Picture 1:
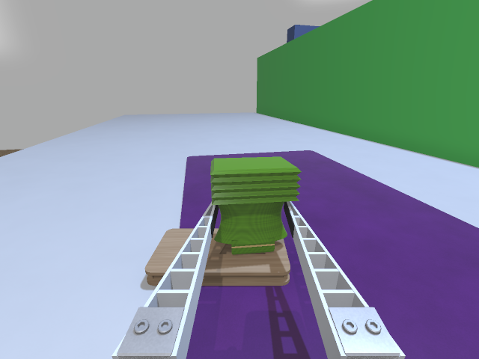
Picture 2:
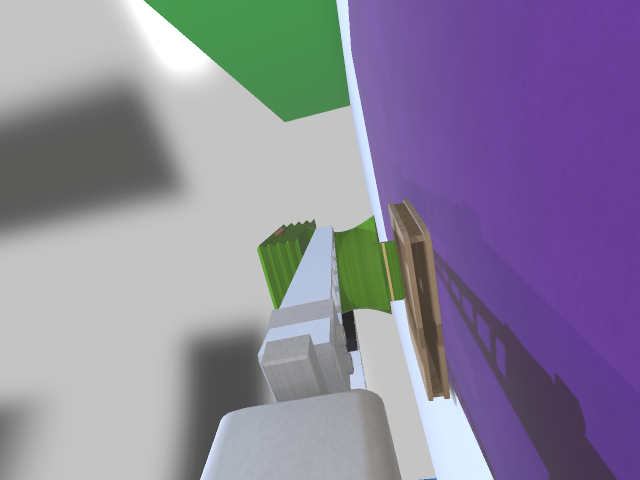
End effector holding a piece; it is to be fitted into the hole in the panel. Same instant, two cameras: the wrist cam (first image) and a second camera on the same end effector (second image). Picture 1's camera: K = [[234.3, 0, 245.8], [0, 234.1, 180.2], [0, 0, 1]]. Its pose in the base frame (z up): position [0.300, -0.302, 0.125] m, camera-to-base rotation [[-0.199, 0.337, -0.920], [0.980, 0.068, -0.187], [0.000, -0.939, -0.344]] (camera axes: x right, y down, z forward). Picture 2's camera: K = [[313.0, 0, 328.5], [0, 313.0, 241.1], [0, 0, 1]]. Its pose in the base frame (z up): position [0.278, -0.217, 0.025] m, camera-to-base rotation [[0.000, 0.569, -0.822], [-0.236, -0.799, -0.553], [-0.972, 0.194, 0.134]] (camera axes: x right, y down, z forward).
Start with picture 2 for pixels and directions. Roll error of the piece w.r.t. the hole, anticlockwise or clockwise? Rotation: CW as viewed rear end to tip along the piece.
anticlockwise
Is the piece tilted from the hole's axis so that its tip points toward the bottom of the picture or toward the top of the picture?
down
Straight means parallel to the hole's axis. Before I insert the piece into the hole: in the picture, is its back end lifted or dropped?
Lifted
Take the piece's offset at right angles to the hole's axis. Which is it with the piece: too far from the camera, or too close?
Too close to the camera, 6.0 mm.
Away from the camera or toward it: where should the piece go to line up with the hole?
Away from it
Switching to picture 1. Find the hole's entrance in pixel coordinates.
[242, 245]
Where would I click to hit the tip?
[251, 246]
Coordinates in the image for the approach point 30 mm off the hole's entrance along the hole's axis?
[242, 212]
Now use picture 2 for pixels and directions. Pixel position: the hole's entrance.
[402, 271]
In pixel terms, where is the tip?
[399, 263]
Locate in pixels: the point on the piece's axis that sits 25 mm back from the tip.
[353, 270]
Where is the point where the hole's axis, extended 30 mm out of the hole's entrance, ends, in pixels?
[349, 281]
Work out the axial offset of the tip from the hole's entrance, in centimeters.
0.13 cm
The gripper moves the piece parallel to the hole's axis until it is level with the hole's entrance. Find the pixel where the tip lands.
[401, 263]
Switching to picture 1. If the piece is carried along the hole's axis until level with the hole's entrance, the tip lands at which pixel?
[251, 247]
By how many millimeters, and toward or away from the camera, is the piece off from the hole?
3.0 mm toward the camera.
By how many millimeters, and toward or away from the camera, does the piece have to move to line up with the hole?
3.0 mm away from the camera.
